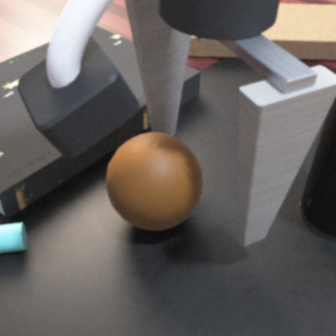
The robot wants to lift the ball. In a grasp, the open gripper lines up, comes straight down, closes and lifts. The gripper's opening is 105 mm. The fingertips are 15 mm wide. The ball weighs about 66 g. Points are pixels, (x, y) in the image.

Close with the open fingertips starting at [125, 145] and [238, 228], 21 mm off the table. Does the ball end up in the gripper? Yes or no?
Yes
